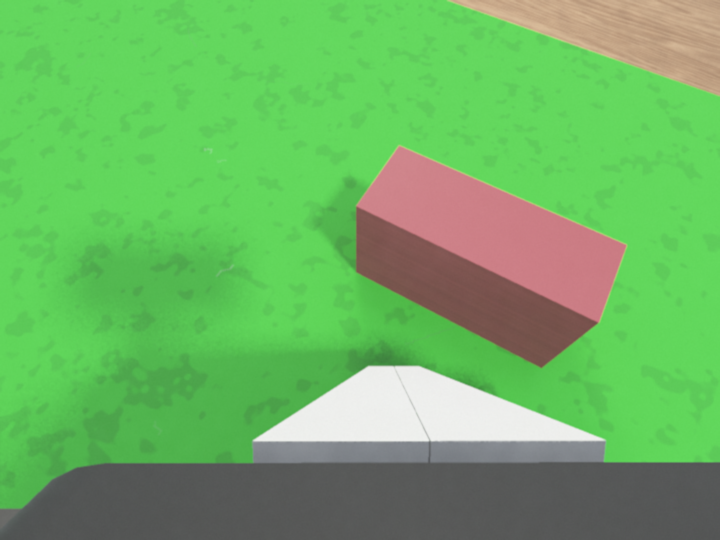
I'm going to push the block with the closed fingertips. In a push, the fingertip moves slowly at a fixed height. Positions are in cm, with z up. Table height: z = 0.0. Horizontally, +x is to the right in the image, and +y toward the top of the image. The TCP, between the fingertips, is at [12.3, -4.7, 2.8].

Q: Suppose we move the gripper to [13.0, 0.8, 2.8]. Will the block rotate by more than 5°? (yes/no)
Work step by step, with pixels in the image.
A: The push goes from [393, 397] to [407, 220].
In the image, it goes mostly up.
The center of mass is at [472, 260]. Projected to the push's height, it's at [478, 248].
The push's line passes left of the center of mass.
Pushing up, left of the center of mass, turns it clockwise.
Answer: yes
